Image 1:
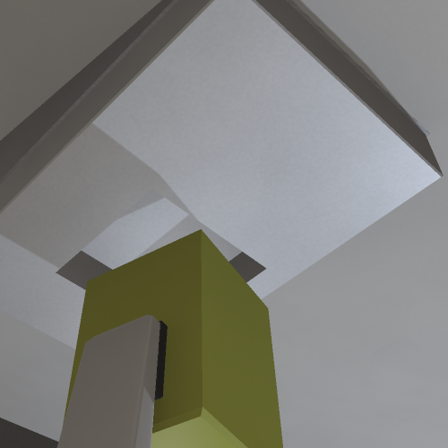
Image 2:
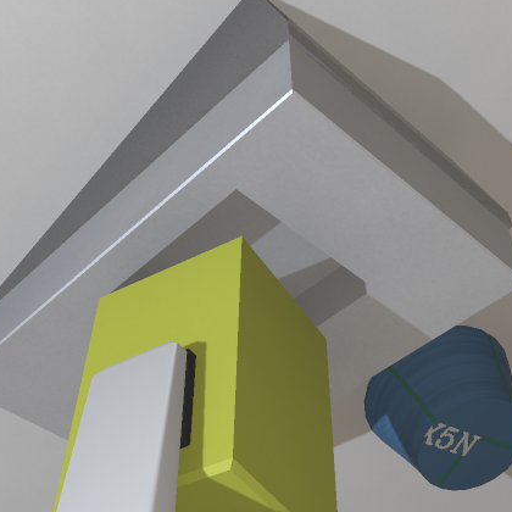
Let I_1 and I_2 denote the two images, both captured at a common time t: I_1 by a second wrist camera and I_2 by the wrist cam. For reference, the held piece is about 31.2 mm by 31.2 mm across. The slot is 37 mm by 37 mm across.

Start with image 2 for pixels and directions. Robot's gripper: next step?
Roll the held piece 15° anticlockwise, as seen from its rear end. Shift the held piece 4.9 mm to the right. Then guide it straight in.
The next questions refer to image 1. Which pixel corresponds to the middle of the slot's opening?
(160, 270)
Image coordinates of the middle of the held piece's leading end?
(179, 292)
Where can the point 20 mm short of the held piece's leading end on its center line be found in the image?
(178, 361)
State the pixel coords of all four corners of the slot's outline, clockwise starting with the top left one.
(55, 272), (152, 188), (266, 268), (168, 337)
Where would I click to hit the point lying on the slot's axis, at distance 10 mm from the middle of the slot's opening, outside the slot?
(158, 301)
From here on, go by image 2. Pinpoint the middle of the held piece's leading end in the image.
(215, 315)
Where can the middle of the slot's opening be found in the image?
(241, 290)
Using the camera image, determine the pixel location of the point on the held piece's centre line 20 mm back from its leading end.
(209, 402)
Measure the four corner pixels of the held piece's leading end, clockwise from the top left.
(107, 295), (240, 237), (319, 334), (193, 381)
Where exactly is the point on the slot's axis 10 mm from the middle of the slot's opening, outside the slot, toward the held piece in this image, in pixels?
(240, 329)
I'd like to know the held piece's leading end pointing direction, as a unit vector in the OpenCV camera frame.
[0.02, -0.62, 0.79]
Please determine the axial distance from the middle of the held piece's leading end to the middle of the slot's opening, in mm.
6.7
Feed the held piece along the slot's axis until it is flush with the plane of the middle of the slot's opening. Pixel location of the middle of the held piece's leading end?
(216, 289)
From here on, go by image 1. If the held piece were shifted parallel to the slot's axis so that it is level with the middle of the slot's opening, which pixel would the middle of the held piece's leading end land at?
(180, 271)
